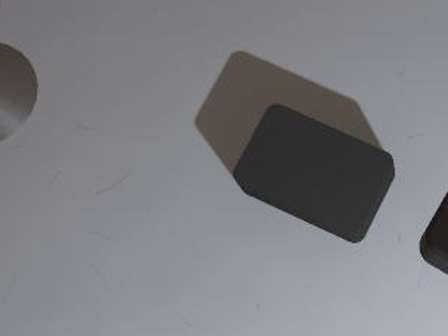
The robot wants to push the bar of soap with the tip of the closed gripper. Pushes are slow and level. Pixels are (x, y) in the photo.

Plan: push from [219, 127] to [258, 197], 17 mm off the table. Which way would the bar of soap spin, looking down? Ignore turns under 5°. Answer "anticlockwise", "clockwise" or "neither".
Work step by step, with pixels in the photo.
In the photo, it goes mostly down.
The center of mass is at [315, 173].
The push's line passes left of the center of mass.
Pushing down, left of the center of mass, turns it counterclockwise.
Answer: anticlockwise
